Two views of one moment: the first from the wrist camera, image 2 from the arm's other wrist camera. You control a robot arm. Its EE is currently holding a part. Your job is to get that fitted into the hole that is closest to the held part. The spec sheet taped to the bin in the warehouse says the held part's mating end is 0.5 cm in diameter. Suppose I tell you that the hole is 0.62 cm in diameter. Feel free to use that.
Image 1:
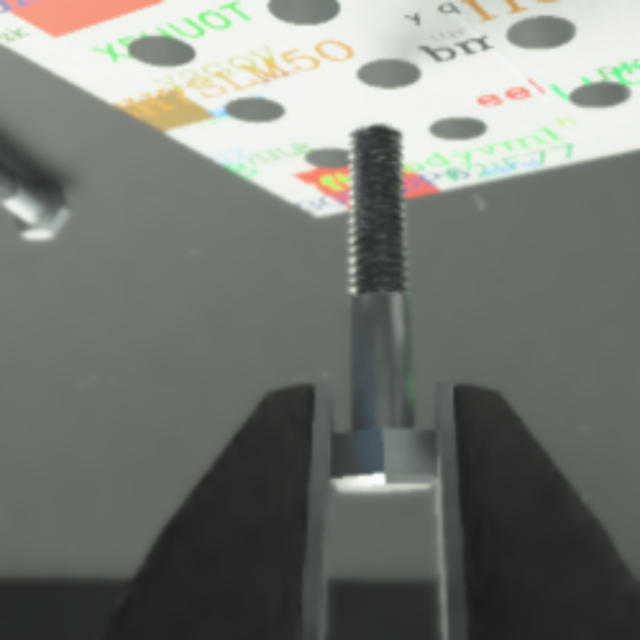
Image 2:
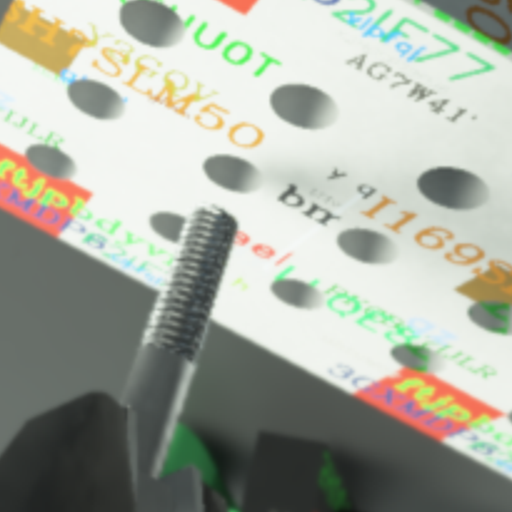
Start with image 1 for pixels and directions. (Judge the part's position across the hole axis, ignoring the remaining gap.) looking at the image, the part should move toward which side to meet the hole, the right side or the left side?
the right side

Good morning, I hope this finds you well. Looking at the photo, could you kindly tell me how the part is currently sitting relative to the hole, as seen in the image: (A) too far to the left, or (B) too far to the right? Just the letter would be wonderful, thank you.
A

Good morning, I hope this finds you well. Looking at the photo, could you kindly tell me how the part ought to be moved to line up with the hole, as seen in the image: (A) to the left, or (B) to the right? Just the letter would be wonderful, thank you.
B

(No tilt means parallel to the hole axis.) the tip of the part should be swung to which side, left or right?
right

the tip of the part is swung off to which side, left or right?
left

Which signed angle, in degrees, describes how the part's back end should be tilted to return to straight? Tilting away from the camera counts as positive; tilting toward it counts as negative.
-3°

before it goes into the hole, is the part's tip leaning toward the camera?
yes

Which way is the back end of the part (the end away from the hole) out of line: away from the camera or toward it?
Away from the camera

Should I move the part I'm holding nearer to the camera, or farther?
I should move it farther.

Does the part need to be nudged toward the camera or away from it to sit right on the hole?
Away from it

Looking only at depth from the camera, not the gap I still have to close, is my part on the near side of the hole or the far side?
It's on the near side.
